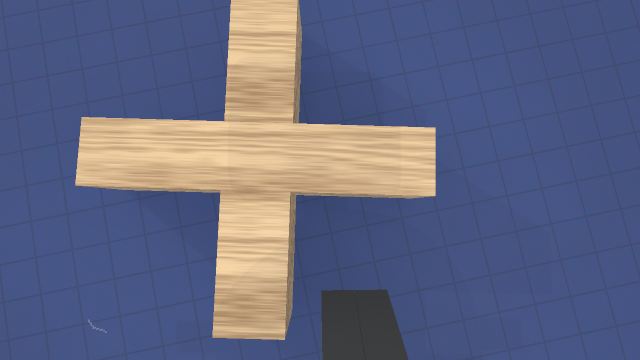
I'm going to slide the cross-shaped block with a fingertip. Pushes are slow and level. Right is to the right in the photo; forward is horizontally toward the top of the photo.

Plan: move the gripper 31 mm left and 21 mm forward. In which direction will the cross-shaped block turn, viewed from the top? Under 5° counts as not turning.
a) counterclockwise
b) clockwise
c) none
b

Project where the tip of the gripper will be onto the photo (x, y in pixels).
[251, 239]

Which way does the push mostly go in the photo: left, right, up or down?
left

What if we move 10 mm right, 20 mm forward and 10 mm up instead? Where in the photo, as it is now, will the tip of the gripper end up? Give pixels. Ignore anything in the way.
[390, 244]
